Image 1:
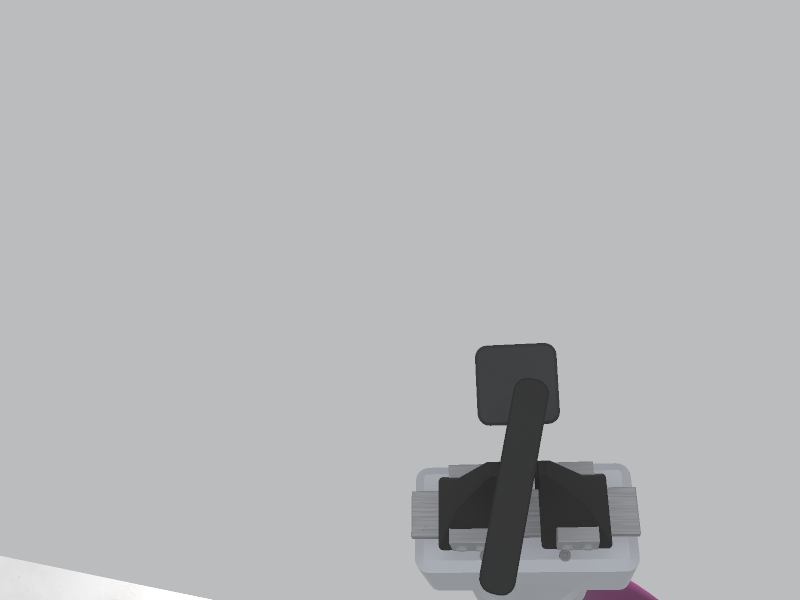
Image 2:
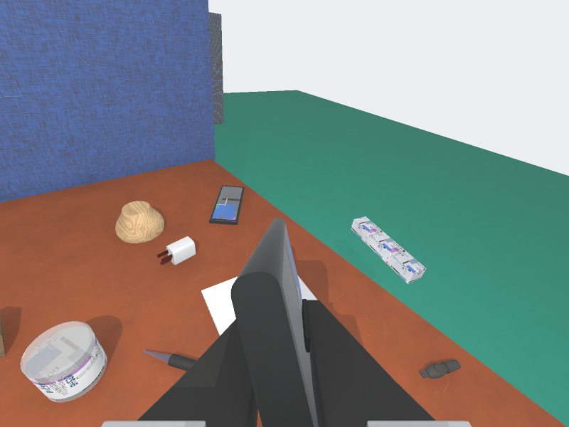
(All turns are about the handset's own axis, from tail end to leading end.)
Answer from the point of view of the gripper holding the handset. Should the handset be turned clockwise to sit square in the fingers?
yes

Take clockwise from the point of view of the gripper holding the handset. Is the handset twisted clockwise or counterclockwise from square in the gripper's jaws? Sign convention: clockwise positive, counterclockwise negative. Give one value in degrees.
-13

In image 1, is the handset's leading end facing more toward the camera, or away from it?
toward

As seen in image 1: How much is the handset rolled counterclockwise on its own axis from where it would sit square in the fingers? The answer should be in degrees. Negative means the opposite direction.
-13

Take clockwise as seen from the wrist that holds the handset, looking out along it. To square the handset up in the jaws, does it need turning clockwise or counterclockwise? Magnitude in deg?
13° clockwise
